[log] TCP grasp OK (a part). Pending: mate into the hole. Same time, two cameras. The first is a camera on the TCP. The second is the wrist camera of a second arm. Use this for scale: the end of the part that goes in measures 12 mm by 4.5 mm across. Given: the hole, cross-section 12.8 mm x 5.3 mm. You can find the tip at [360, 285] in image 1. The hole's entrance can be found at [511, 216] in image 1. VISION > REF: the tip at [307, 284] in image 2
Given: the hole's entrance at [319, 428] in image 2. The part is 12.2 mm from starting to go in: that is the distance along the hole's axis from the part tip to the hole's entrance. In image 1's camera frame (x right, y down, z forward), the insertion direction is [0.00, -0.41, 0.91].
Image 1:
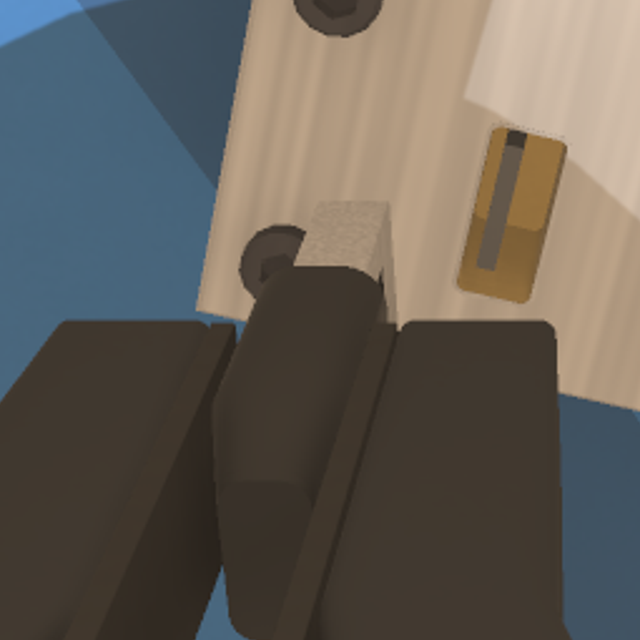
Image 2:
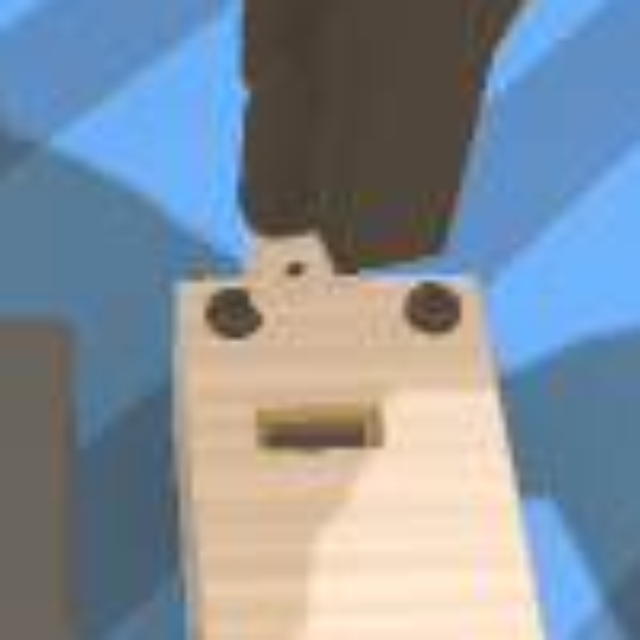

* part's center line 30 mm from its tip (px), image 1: [274, 549]
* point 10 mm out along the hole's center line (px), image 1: [497, 281]
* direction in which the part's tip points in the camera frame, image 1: [-0.01, -0.41, 0.91]
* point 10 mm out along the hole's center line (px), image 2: [327, 366]
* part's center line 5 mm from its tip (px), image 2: [311, 251]
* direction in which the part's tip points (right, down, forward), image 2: [-0.06, 0.67, 0.74]
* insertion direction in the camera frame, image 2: [-0.06, 0.67, 0.74]
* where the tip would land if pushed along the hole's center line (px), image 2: [298, 362]
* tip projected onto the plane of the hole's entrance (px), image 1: [387, 205]

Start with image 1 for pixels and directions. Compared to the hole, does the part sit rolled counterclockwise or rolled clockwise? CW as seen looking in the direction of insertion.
counterclockwise

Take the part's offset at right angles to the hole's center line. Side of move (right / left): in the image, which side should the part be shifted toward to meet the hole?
Right

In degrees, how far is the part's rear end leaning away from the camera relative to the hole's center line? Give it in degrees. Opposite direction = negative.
0

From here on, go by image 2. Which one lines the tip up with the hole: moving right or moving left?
right

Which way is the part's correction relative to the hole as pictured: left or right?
Right
